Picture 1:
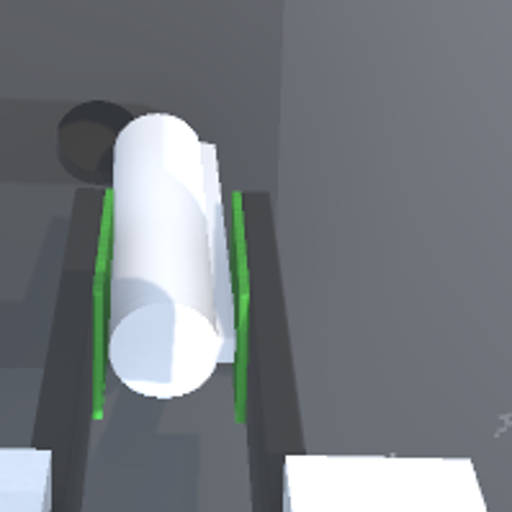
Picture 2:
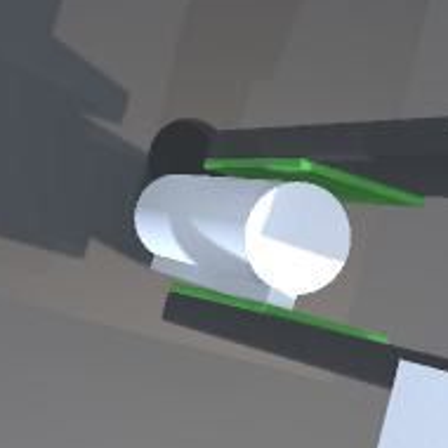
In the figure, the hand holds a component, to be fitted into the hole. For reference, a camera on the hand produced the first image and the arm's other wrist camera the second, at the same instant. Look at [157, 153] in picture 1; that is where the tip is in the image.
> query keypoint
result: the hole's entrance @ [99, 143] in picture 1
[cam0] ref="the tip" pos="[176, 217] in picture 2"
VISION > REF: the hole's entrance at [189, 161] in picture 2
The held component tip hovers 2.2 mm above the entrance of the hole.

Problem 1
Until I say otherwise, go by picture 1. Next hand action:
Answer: Tilt the component's tail end 3 degrees left and 6 degrees closer to the camera, pivoting on its tip. Shift the component 7.6 mm left. Then slide it straight in.
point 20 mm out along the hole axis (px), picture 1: [90, 197]
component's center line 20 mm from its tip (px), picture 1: [159, 227]
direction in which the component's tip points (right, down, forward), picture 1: [-0.02, -0.37, 0.93]
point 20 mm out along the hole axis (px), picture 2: [253, 163]
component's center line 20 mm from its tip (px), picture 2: [221, 224]
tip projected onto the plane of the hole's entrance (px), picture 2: [170, 216]
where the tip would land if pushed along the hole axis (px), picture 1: [157, 147]
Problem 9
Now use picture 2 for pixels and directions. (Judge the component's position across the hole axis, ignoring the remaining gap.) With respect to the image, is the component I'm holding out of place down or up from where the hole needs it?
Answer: down
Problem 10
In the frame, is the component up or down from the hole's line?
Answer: It's down from the line in the frame.
